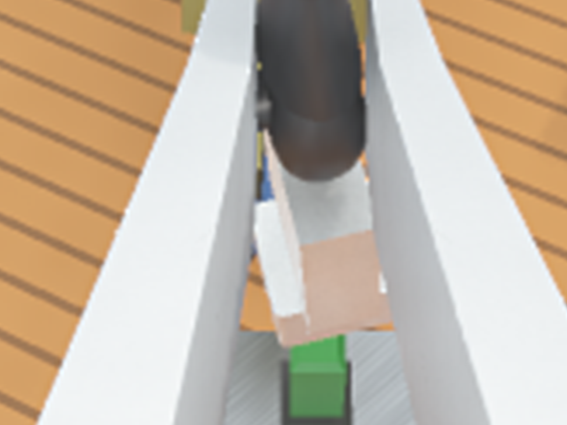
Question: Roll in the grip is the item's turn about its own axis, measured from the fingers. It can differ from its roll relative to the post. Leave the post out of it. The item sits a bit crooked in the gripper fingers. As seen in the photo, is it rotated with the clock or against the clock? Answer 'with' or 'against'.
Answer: against
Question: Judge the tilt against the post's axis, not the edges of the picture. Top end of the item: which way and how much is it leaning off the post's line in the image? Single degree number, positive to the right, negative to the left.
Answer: -3°
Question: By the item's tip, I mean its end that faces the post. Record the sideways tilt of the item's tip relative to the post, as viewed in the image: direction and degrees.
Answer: Right, 3°
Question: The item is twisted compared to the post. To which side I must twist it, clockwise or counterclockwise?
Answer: Clockwise
